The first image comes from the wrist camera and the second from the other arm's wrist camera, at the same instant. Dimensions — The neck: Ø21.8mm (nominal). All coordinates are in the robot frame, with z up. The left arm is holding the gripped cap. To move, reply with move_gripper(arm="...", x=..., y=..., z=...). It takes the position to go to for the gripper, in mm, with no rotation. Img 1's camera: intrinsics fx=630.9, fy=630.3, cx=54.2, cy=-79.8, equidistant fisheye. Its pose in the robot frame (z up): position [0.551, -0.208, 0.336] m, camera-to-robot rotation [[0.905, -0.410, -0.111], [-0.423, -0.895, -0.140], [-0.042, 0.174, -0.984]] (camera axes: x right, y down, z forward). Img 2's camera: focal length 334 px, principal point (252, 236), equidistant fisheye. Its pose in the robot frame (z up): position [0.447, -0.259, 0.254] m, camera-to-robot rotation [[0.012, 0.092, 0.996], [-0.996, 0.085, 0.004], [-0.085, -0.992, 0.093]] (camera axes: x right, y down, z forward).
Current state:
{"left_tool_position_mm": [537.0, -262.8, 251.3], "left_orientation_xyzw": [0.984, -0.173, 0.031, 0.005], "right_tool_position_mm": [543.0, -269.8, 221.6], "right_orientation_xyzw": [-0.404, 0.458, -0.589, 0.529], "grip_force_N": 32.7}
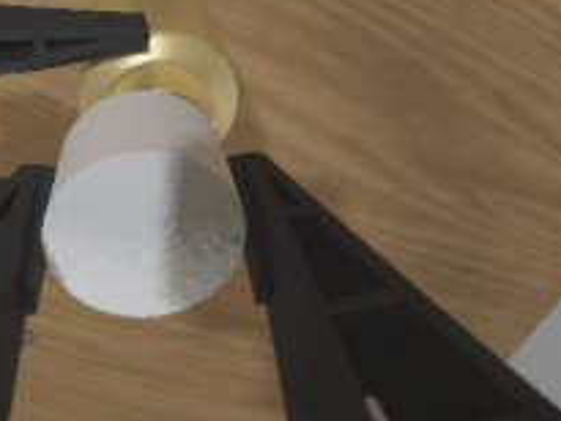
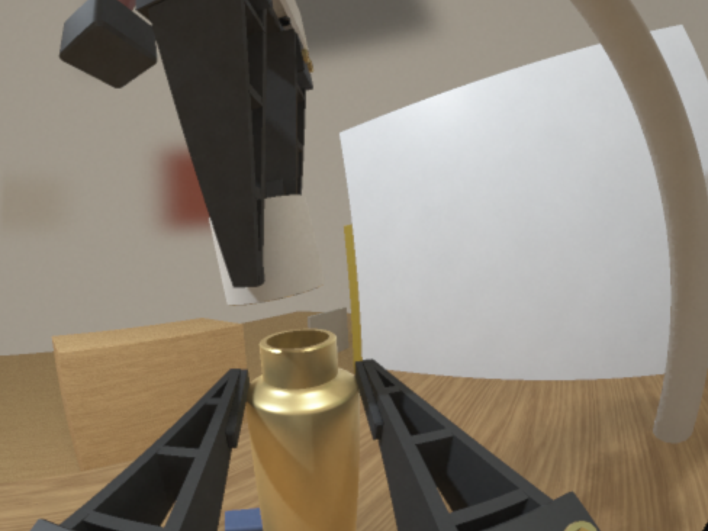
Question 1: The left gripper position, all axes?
[537.0, -262.8, 251.3]
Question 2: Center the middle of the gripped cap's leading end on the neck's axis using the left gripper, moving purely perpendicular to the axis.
move_gripper(arm="left", x=539.4, y=-267.7, z=251.5)
